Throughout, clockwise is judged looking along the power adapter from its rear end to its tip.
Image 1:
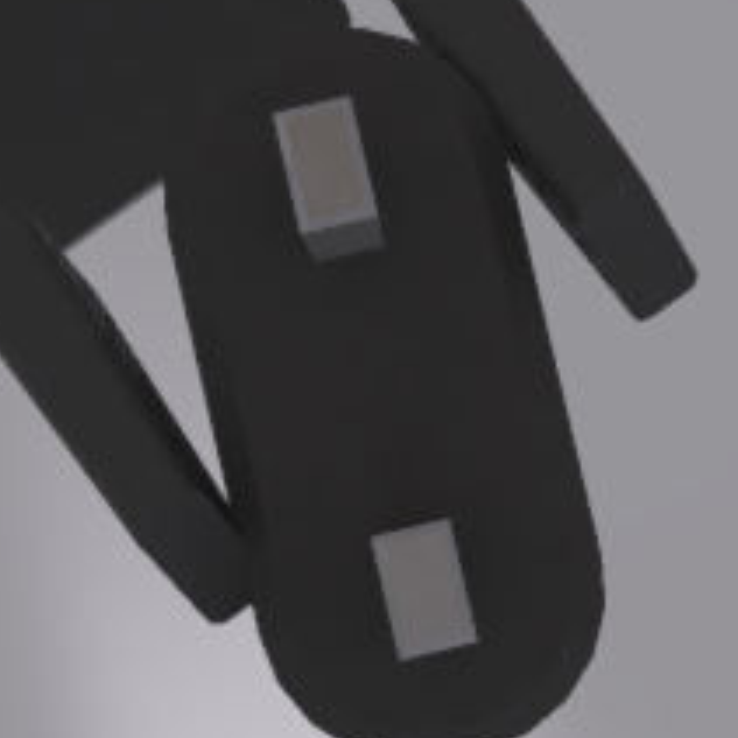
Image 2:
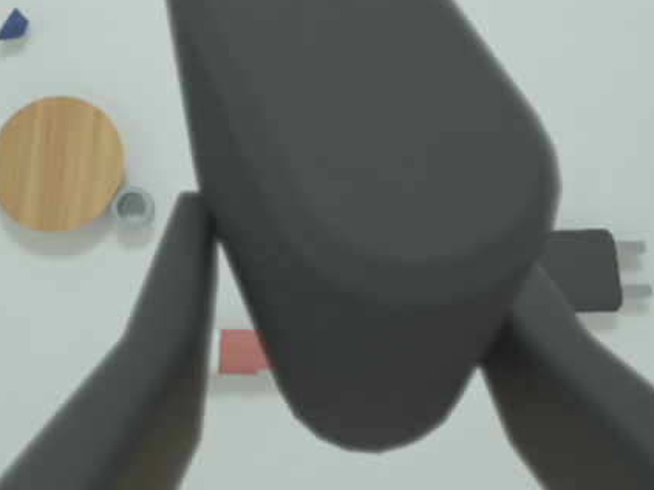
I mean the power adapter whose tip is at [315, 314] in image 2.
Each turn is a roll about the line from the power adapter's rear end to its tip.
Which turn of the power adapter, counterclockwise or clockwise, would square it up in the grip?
clockwise
